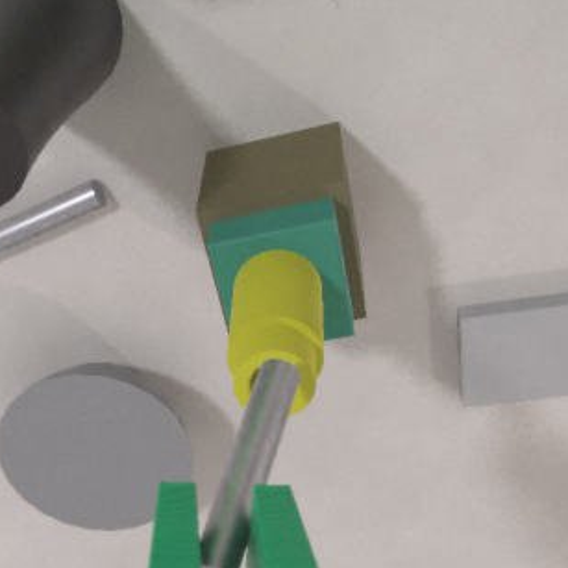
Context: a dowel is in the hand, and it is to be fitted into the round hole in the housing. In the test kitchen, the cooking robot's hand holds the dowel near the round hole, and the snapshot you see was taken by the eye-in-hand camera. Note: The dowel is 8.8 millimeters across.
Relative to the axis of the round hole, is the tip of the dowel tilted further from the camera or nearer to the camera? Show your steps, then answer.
If it were straight, the dowel would be seen about 34° from end-on
It's seen about 52° from end-on
Its rear end leans 52 - 34 = 18° further from the camera, so its tip points nearer to the camera
Final answer: Nearer
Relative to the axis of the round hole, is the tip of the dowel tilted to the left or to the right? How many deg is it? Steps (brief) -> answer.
Tip at (280, 372)
30 mm back along its center line: (241, 489)
If it were straight, that would be at (277, 463)
The difference has a component of 36.2 px to the left
At about 5.27 px/mm, that's 36.2 / 5.27 = 6.9 mm
Its rear end leans asin(6.9 / 30) = 13° that way, so its tip points to the right
Final answer: Right, 13°
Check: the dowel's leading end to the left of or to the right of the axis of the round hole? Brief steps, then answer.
Tip at (280, 372), round hole at (274, 385)
Gap along the axis ≈ 11.7 mm
Pushed straight in, it lands at (281, 342)
Its miss has a component of 5.7 px to the right
Scale that way ≈ 4.52 px/mm
Offset = 5.7 / 4.52 = 1.3 mm
Final answer: Right
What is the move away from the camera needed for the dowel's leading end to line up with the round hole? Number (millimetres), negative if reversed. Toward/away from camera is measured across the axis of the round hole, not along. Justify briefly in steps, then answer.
Tip at (280, 372), round hole at (274, 385)
Gap along the axis ≈ 11.7 mm
Pushed straight in, it lands at (281, 342)
Its miss has a component of 43.5 px nearer to the camera
Scale that way ≈ 3.78 px/mm
Offset = 43.5 / 3.78 = 11.5 mm
Final answer: +11.5
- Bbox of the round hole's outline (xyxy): [249, 365, 298, 405]
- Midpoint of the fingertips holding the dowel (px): (221, 525)
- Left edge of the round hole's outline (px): (249, 385)
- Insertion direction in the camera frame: [0.11, -0.65, 0.76]
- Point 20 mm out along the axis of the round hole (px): (272, 440)
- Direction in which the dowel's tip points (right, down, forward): [0.31, -0.81, 0.49]
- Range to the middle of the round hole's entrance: 22.5 cm
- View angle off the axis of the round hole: 35°
